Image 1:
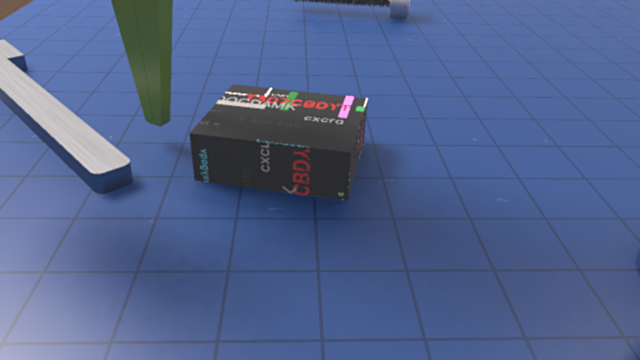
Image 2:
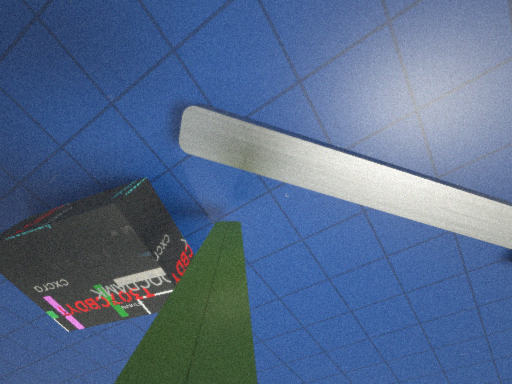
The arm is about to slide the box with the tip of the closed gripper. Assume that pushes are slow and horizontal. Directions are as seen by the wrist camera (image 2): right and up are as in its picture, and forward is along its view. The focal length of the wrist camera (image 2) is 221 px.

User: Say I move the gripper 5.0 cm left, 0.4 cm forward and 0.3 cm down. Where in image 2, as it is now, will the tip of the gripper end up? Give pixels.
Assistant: (137, 231)

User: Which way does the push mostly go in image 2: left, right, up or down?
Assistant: left

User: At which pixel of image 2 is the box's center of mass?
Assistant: (104, 259)

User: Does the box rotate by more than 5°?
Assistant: Yes.

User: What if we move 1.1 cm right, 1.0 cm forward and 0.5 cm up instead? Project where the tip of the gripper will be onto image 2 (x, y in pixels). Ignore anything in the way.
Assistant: (250, 213)

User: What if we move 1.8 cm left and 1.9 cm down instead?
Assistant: (195, 262)
